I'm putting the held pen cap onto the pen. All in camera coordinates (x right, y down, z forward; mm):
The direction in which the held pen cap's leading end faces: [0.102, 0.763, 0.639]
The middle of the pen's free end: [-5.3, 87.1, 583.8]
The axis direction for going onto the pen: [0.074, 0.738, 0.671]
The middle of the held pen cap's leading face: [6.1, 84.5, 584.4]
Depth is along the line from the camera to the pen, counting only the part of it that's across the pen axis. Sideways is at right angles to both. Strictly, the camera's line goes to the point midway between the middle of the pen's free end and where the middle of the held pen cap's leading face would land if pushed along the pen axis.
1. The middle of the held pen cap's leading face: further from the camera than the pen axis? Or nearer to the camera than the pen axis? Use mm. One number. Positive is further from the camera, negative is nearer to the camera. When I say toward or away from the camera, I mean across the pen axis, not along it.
1.1
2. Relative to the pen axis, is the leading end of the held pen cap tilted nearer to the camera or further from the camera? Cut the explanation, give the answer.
nearer
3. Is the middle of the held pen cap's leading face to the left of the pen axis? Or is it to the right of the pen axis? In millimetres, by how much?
11.7 mm right
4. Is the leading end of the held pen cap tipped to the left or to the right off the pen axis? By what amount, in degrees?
1° right
